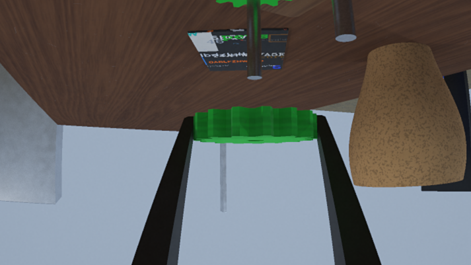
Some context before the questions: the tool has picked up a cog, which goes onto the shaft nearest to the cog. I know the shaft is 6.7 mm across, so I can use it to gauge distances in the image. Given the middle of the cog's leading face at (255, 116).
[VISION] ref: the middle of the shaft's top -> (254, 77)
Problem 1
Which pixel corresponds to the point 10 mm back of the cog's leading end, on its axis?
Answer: (255, 138)

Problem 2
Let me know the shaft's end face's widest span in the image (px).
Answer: 15 px

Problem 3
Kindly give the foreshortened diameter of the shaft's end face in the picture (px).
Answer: 4 px

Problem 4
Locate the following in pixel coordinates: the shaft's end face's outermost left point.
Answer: (247, 77)

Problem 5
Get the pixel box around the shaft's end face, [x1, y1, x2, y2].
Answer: [247, 75, 262, 79]

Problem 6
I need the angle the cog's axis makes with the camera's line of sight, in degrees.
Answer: 82°

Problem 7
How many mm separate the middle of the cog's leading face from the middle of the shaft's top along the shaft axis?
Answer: 17.0 mm

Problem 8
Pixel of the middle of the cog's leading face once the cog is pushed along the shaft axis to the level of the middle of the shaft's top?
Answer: (254, 79)

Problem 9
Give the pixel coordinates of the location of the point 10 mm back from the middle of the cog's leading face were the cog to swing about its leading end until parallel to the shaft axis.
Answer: (255, 138)

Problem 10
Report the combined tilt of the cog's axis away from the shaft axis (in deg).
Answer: 0°
